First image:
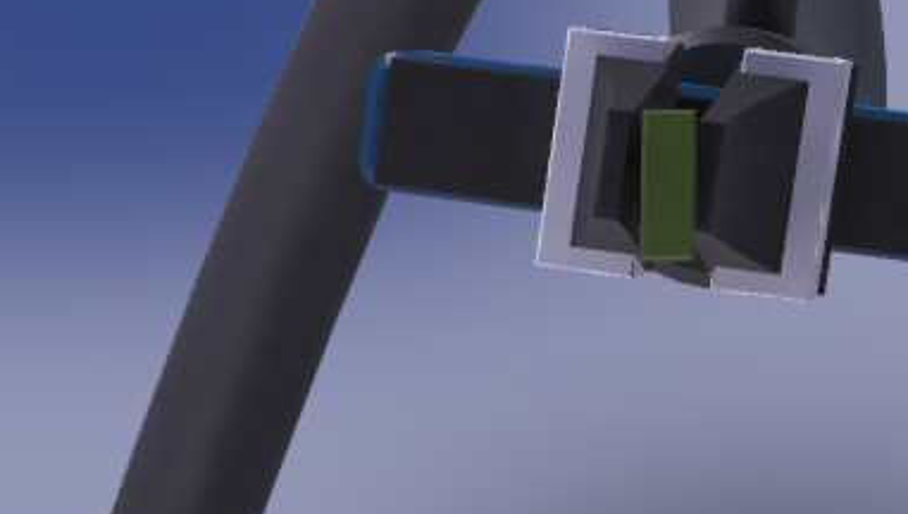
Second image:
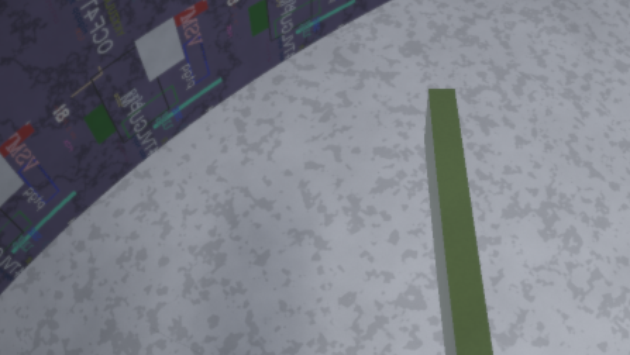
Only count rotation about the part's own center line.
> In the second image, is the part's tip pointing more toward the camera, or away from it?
away
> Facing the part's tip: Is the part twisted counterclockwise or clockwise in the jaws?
counterclockwise
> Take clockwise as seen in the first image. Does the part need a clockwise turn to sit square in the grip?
yes
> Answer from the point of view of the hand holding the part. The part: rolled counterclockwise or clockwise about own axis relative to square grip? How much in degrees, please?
8° clockwise
